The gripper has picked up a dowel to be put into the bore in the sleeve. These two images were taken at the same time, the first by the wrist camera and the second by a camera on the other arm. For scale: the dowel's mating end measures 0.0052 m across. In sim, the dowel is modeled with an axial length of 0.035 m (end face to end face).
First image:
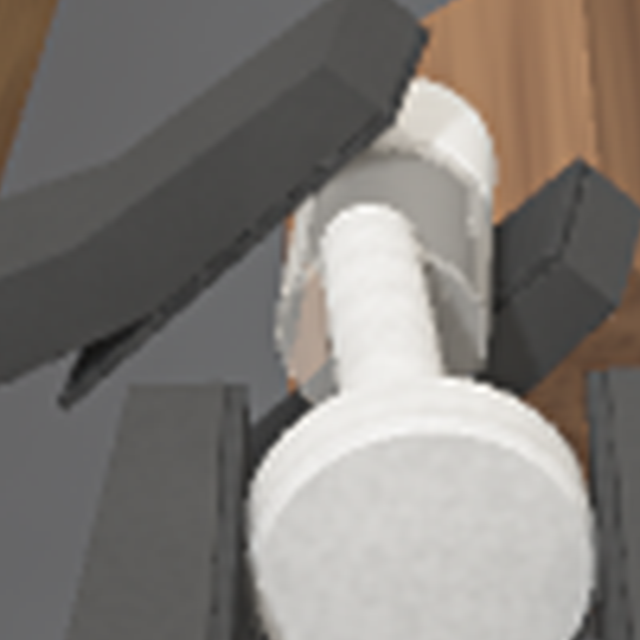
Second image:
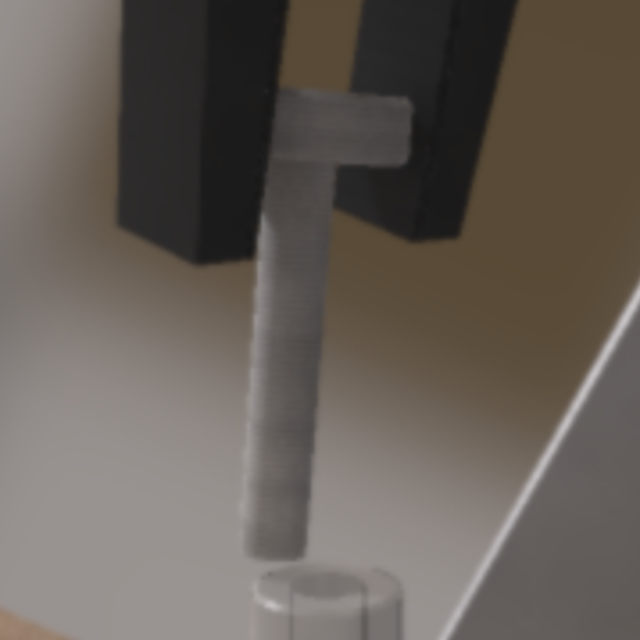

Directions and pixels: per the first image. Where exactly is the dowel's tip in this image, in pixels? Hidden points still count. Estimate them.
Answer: (368, 250)
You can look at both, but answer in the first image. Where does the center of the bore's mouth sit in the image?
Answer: (381, 338)
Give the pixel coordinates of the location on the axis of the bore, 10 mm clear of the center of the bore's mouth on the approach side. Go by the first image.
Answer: (372, 426)
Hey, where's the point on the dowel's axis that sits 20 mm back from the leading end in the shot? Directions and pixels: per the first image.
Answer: (398, 424)
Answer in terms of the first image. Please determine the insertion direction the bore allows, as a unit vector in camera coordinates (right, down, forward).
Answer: [0.02, -0.44, 0.90]
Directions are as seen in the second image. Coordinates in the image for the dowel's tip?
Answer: (272, 553)
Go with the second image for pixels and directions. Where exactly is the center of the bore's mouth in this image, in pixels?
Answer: (327, 585)
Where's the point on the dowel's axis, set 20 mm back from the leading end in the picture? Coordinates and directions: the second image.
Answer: (291, 293)
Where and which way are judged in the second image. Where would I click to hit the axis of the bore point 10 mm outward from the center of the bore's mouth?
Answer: (326, 458)
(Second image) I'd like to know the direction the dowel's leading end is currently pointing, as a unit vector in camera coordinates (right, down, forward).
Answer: [-0.08, 0.96, 0.28]
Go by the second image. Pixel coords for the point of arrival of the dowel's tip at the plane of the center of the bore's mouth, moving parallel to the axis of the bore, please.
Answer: (272, 567)
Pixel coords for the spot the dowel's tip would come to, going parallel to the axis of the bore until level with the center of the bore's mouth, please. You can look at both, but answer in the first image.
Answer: (370, 240)
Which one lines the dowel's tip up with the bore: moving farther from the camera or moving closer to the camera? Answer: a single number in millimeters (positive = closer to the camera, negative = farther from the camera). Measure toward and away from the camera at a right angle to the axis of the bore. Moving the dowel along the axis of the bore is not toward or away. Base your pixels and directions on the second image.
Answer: 4
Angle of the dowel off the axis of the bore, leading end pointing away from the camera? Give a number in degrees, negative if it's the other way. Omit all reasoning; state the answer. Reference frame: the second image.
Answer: -5
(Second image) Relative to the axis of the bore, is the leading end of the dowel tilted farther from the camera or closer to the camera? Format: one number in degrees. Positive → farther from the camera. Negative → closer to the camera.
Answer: -5
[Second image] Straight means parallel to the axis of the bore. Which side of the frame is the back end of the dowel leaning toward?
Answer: Right
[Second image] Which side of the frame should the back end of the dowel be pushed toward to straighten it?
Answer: Left
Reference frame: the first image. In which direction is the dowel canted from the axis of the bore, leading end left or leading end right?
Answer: left
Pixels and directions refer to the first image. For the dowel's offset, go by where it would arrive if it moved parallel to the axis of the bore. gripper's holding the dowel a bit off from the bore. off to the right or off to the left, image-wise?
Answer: to the left
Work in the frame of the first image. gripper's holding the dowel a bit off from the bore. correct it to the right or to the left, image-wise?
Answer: to the right
